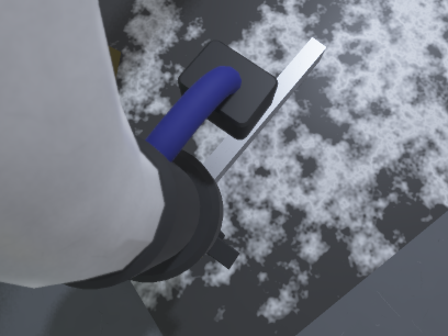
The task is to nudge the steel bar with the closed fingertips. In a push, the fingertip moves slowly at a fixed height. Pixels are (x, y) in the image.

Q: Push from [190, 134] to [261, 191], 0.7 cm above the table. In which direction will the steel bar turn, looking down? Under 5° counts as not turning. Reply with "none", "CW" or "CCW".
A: CCW
